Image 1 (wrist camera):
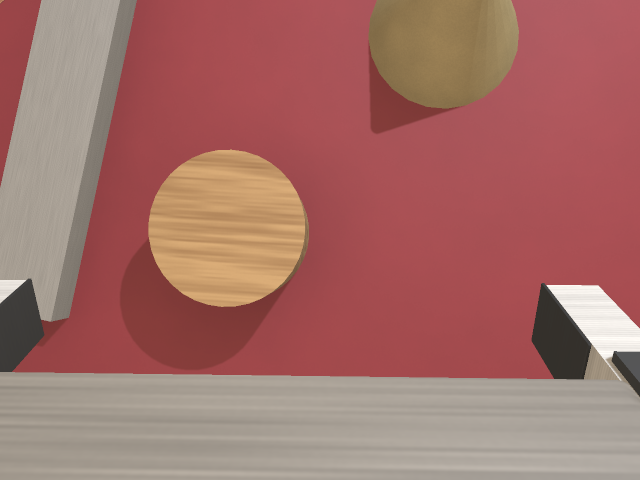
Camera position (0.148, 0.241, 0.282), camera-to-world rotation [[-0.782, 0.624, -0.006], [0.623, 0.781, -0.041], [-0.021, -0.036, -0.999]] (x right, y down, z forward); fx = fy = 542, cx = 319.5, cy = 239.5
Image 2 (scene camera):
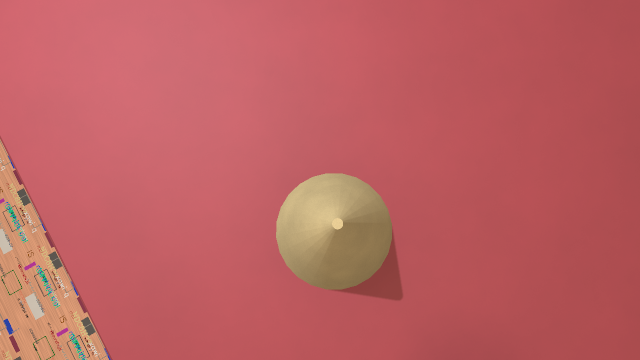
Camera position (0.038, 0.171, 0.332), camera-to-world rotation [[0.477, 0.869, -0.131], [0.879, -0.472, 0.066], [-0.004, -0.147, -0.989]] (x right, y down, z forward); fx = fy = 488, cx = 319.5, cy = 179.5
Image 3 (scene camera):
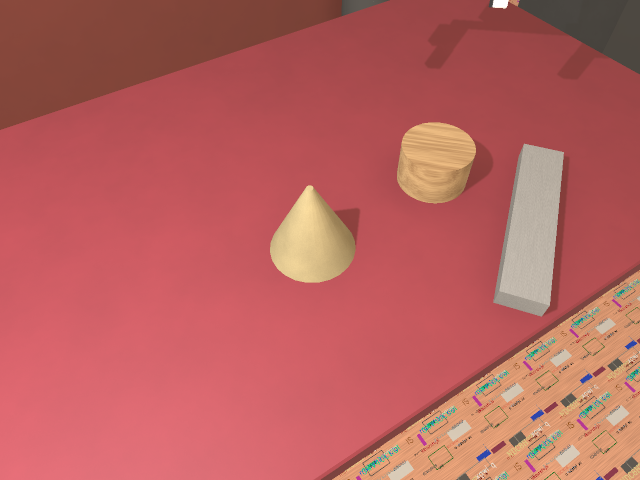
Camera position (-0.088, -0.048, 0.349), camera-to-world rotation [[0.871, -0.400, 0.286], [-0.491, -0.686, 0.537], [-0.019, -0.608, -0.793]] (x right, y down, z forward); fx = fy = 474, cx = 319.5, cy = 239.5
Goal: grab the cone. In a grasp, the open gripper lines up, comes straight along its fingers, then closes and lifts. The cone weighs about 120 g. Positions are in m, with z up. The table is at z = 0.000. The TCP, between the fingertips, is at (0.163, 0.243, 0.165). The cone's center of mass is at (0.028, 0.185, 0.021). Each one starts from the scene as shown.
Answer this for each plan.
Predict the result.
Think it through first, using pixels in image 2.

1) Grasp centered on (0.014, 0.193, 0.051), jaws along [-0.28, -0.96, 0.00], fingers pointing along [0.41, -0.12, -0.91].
Open fingertips: (244, 218) and (426, 179)
Their height above the table: 0.051 m
Way in: clear.
The fingers overlap it by 0.006 m from their tips.
They meet a corner or a slope.
That's too steep for friction to hold.
Answer: It slips out as the fingers close.

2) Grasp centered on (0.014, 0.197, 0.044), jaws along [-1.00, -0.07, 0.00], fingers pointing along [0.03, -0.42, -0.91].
Open fingertips: (292, 121) and (390, 274)
Their height above the table: 0.044 m
Way in: clear.
The fingers overlap it by 0.013 m from their tips.
They meet a corner or a slope.
That's too steep for friction to hold.
Answer: It slips out of the fingers as they lift.
